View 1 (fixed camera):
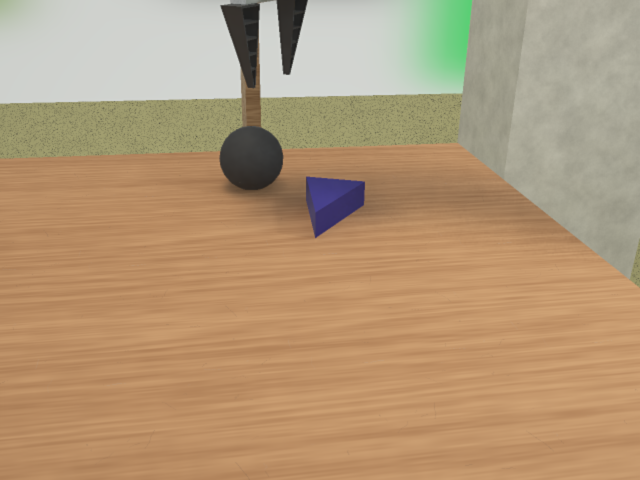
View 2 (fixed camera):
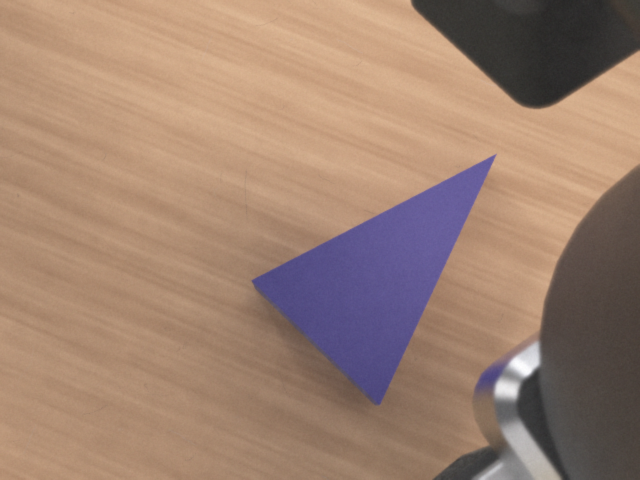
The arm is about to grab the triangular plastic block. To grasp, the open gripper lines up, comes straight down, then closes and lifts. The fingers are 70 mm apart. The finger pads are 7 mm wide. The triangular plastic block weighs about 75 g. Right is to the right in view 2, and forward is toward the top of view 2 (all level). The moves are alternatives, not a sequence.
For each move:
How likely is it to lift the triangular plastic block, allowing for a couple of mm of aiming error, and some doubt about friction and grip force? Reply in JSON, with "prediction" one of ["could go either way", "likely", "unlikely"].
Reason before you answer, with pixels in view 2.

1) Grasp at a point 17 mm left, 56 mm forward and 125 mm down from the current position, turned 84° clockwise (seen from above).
Open fingertips: (385, 176) and (507, 313)
Their height above the table: 8 mm
Way in: clear.
The fingers overlap it by 19 mm from their tips.
Width at the pads: 24 mm
Once gripped, the pads press on it about 20° from head-on.
Weight: about 75 g
Center of mass: (374, 282), 31 mm horizontally from the middle of where it's gripped
The pads can hold that.
Answer: {"prediction": "likely"}

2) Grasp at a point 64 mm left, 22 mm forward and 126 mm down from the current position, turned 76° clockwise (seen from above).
Open fingertips: (254, 273) and (394, 395)
Their height above the table: 8 mm
Way in: clear.
The fingers overlap it by 19 mm from their tips.
Width at the pads: 62 mm
Once gripped, the pads press on it about 10° from head-on.
Weight: about 75 g
Center of mass: (374, 282), 27 mm horizontally from the middle of where it's gripped
The pads can hold that.
Answer: {"prediction": "likely"}

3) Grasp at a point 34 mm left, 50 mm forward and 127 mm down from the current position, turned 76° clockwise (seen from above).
Open fingertips: (332, 203) and (472, 321)
Their height above the table: 6 mm
Way in: clear.
The fingers overlap it by 20 mm from their tips.
Width at the pads: 36 mm
Once gripped, the pads press on it about 20° from head-on.
Weight: about 75 g
Center of mass: (374, 282), 14 mm horizontally from the middle of where it's gripped
The pads can hold that.
Answer: {"prediction": "likely"}
